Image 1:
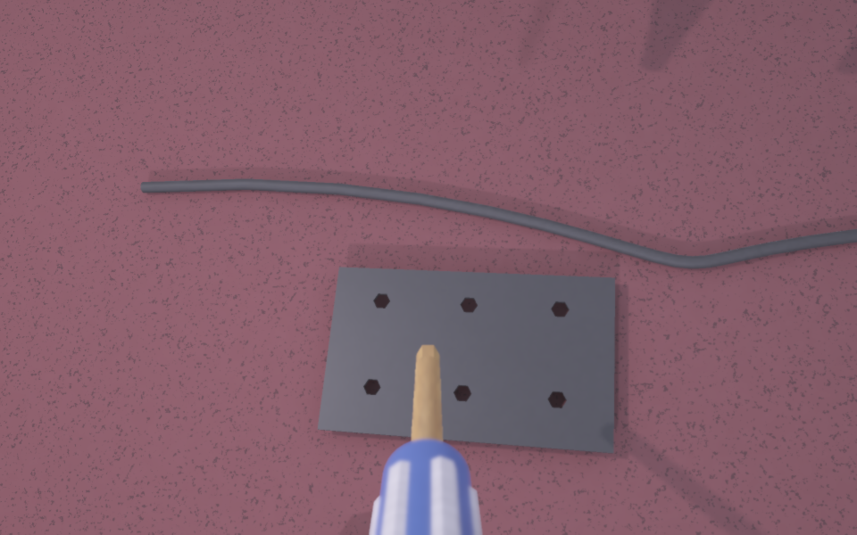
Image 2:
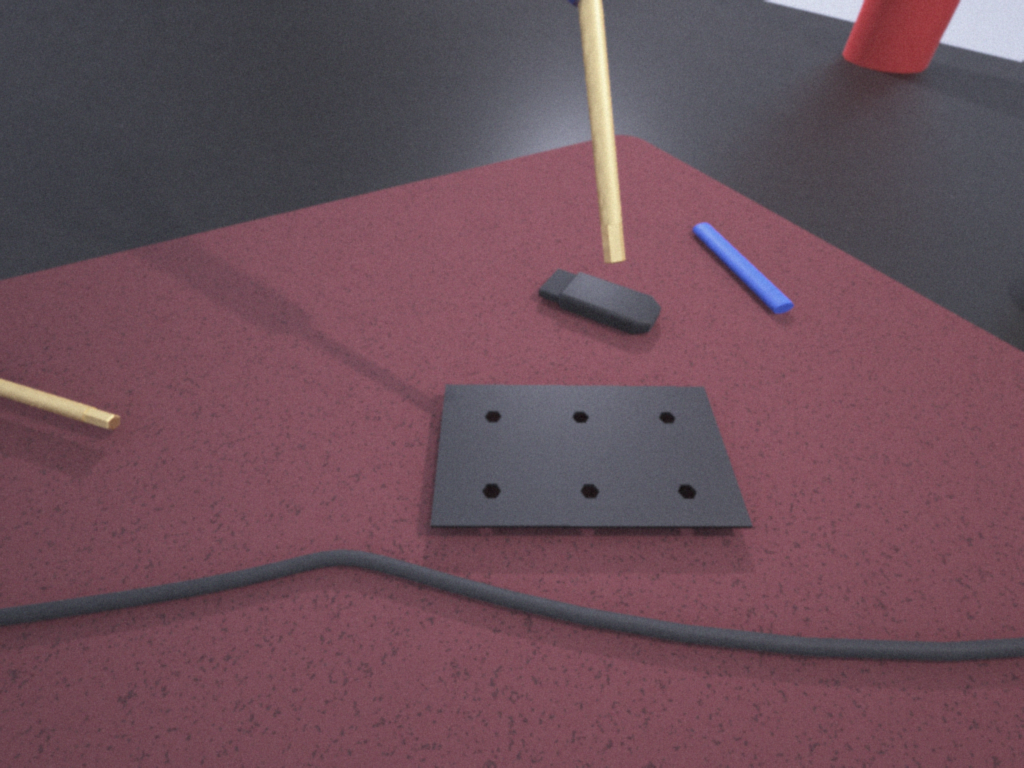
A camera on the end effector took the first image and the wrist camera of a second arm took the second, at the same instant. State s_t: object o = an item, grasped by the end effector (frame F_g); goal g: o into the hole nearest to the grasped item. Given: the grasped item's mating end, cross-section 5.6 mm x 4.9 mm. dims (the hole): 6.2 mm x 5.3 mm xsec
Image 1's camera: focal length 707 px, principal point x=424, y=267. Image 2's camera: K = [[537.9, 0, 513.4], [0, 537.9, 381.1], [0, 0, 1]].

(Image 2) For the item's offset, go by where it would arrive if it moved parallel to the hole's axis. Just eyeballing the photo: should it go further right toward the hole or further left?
It should go further left.
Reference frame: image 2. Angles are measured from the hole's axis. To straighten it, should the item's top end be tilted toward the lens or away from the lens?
Toward the lens, 27 degrees.
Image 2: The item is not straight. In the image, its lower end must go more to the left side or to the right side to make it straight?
left
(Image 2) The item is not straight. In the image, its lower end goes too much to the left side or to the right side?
right
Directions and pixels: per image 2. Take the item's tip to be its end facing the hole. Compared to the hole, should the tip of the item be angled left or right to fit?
Left.
